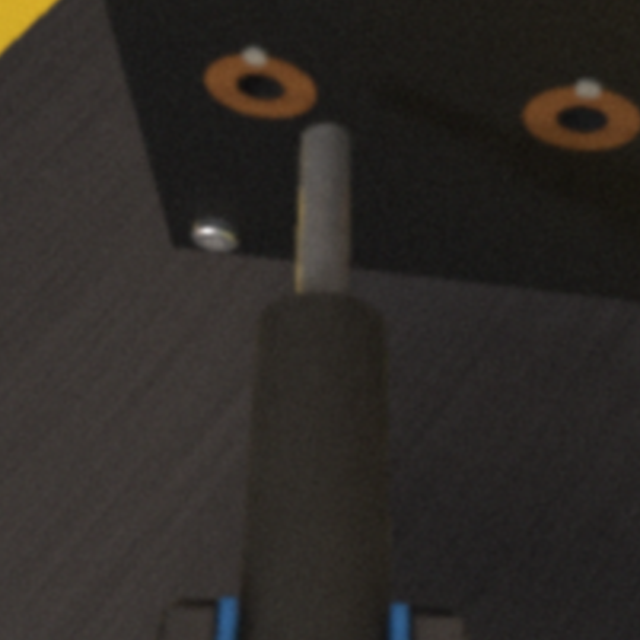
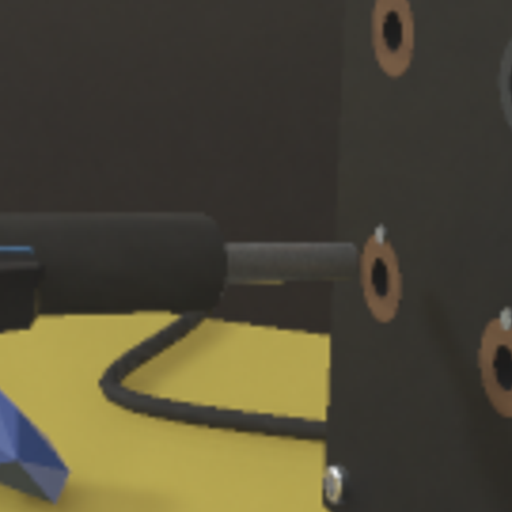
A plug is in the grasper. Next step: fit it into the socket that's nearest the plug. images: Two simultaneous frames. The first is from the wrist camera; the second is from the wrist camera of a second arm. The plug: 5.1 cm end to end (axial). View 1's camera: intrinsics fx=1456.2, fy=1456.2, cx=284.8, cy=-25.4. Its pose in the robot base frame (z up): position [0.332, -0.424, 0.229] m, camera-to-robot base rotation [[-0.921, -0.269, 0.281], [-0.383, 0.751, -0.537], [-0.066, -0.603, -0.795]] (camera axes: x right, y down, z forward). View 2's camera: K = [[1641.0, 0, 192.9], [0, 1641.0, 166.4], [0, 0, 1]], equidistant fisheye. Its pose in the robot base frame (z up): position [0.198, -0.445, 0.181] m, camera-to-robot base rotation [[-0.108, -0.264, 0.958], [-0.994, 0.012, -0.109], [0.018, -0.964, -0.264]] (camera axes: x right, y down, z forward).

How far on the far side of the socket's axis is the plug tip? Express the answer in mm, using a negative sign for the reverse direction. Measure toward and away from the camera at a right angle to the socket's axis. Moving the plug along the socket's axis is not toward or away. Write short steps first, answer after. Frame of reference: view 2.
View 2: leading end at (353, 261), socket at (380, 278)
View 1: leading end at (326, 133), socket at (260, 86)
Let g be the gap along the axis, d the offset away from view 2's camera, and s the offset downward in view 2
s ≈ -2.2 mm
In view 2 it looks 2.7 mm out along the axis: 0.9 g + 0.43 d = 2.7
In view 1 it looks 6.1 mm across the axis (right is positive): -0.85 d + 0.52 s = 6.1
Solving: g = 7.1 mm, d = -8.5 mm
Final answer: -8.5
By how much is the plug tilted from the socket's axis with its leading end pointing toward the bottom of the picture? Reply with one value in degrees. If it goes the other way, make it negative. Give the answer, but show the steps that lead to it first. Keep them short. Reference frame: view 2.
Leading end at (353, 261)
30 mm back along its center line: (94, 264)
If it were straight, that would be at (79, 288)
The difference has a component of 21.5 px toward the top of the picture
At about 10.16 px/mm, that's 21.5 / 10.16 = 2.1 mm
Its rear end leans asin(2.1 / 30) = 4° that way, so its leading end points toward the bottom of the picture
Final answer: 4
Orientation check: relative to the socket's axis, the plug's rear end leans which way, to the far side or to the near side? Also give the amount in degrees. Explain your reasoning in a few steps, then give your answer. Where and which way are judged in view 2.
If it were straight, the plug would be seen about 66° from end-on
It's seen about 56° from end-on
Its rear end leans 66 - 56 = 10° to the near side, so its leading end points to the far side
Final answer: Near side, 10 degrees
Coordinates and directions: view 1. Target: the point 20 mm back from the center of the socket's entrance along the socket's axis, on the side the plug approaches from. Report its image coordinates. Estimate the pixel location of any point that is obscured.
(218, 294)
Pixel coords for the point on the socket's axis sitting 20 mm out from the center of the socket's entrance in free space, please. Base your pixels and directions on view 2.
(213, 296)
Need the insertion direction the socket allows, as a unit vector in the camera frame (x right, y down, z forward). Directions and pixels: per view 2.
[0.94, -0.07, 0.33]
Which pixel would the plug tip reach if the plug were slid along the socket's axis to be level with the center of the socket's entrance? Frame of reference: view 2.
(412, 254)
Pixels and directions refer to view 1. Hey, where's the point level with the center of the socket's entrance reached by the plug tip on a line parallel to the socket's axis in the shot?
(338, 63)
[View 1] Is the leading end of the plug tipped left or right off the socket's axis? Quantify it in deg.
Left, 6 degrees
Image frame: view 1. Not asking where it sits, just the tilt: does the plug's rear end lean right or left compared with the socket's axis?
Right
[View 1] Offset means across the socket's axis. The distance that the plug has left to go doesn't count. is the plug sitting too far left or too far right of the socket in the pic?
too far right
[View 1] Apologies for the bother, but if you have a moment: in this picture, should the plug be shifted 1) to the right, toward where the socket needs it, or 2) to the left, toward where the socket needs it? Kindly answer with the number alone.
2
